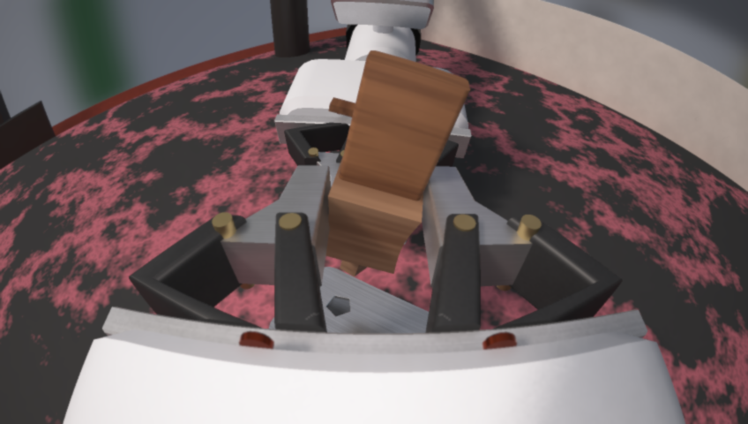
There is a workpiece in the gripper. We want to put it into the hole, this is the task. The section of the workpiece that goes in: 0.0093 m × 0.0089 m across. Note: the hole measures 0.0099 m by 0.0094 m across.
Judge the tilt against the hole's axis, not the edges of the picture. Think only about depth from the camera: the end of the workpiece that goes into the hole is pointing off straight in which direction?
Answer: Away from the camera

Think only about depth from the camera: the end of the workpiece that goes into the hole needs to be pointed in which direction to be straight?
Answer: Toward the camera

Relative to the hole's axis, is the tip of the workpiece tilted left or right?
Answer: Left

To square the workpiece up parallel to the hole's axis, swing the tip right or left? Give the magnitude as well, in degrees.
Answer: 12.0 degrees right

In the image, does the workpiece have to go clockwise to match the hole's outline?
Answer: Yes.

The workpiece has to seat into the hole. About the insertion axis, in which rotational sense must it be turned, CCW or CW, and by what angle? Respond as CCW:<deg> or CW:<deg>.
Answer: CW:21.9

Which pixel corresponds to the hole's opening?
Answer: [339, 305]

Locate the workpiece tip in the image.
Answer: [352, 265]

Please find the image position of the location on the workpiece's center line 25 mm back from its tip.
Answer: [368, 218]

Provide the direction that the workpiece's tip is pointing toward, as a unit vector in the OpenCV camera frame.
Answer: [-0.22, 0.66, 0.71]

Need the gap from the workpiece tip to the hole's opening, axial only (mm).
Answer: 23.6

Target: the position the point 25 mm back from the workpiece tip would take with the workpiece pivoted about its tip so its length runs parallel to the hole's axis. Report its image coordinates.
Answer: [349, 210]

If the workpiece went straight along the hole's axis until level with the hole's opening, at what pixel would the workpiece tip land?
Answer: [354, 302]
